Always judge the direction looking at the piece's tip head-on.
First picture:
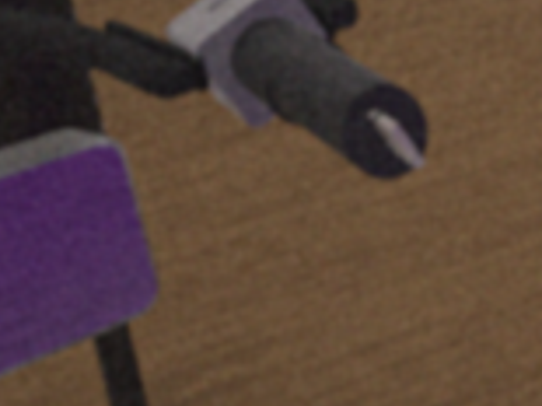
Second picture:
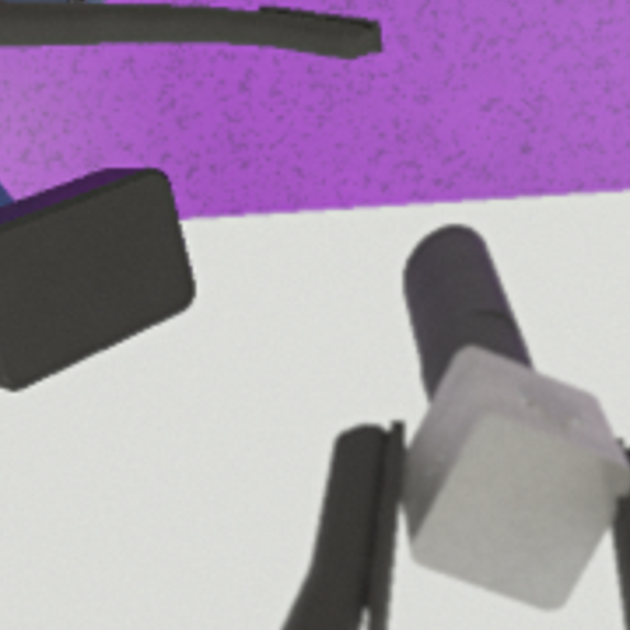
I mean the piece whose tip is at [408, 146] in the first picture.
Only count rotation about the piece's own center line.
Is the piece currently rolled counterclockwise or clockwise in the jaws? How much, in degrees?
24° counterclockwise
